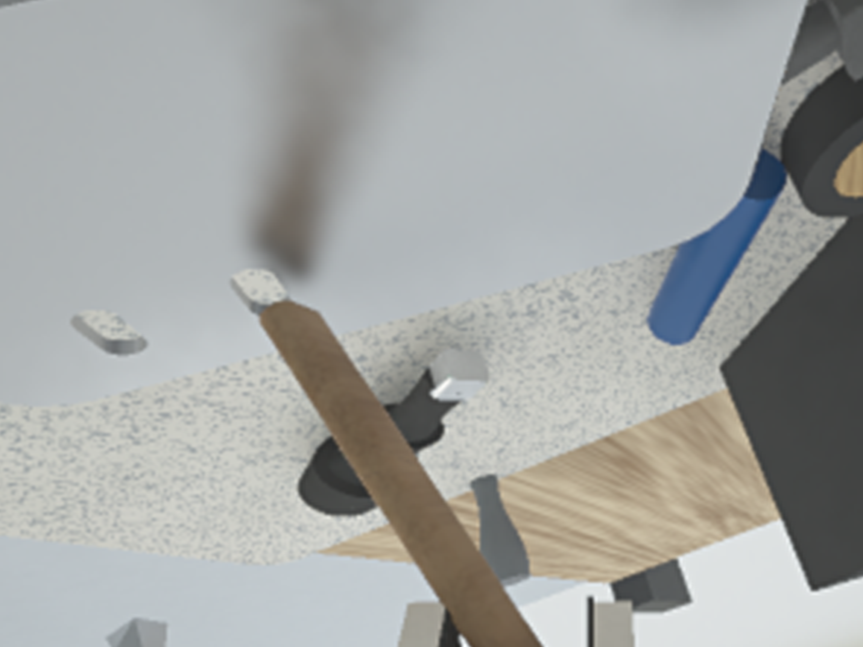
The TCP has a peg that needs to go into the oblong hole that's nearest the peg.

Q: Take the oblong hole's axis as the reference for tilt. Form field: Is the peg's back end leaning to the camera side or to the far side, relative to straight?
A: The back end leans 2° to the far side.
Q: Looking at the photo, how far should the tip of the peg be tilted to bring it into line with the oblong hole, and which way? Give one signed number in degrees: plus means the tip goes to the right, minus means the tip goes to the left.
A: 20°
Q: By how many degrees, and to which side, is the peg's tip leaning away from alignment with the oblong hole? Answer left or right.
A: 20 degrees, left
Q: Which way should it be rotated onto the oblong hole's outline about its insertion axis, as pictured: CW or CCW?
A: CW
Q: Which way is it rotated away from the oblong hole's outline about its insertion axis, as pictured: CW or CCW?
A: CCW
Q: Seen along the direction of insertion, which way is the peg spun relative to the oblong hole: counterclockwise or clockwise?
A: It's spun counterclockwise.
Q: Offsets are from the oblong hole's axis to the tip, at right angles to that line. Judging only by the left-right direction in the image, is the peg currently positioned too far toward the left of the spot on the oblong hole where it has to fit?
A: No
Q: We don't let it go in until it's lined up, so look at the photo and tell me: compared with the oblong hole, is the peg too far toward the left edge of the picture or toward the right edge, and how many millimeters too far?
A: Toward the right edge, 2.6 mm
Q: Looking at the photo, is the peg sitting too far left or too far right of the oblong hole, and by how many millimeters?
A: Too far right, 2.6 mm
